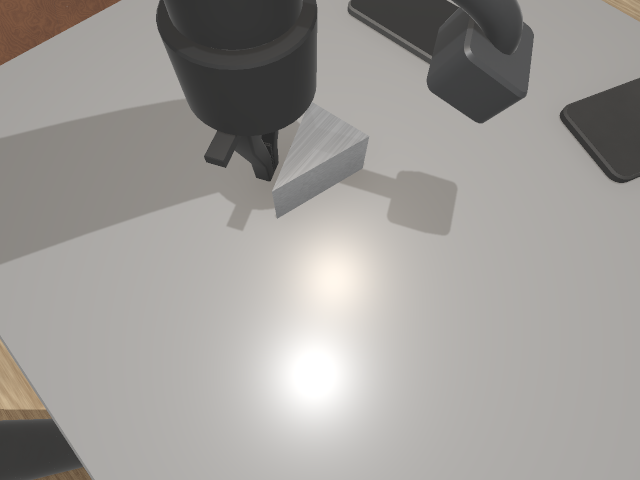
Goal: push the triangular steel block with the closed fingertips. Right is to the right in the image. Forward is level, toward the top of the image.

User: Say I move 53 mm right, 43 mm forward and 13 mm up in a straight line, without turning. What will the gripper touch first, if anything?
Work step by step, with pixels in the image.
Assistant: Path of the gripper's tip: (267, 169) to (338, 111)
Height above the table: 9 mm to 21 mm
After 24 mm, a finger hits the triangular steel block at (299, 151).
Answer: The triangular steel block
